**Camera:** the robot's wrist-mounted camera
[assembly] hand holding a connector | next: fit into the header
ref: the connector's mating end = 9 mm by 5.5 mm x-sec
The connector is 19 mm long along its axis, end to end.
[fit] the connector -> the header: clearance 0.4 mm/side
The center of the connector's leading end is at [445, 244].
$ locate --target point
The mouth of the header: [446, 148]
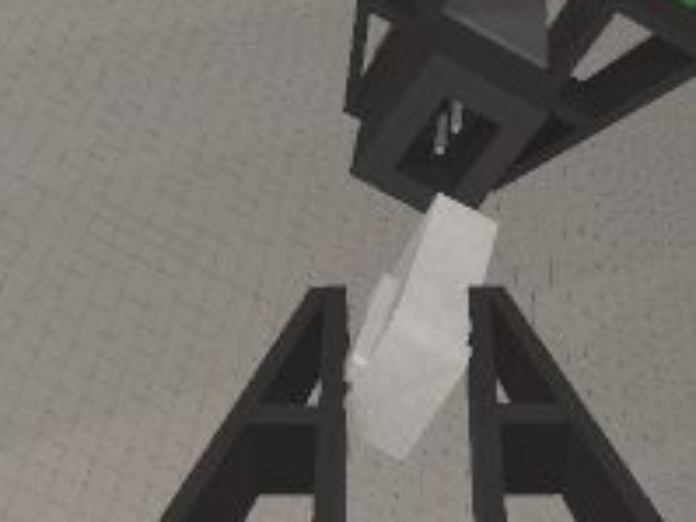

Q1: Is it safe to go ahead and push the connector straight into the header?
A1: No. Tilt the connector's rear end 7° right and 3° away from the camera, pivoting on its tip. Twist it 6° clockwise, as seen from its rear end. Shift the connector 1 mm left and 1 mm away from the camera. Then slide it straight in.

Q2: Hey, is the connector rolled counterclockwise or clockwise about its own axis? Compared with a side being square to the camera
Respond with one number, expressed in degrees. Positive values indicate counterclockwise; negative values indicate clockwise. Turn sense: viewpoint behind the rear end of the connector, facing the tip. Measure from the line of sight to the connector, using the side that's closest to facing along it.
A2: -11

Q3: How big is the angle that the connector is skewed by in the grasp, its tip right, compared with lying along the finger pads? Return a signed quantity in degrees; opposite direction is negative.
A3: 12

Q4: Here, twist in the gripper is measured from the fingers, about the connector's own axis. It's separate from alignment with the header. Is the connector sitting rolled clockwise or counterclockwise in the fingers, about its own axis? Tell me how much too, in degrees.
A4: 26° clockwise

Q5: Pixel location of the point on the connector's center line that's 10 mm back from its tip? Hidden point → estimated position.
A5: [422, 316]

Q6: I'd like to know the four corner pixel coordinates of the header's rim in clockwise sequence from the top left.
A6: [445, 95], [502, 127], [448, 198], [392, 169]

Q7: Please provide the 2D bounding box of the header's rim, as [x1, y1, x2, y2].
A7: [392, 95, 502, 198]

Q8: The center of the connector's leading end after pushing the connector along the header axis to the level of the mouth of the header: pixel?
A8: [454, 136]
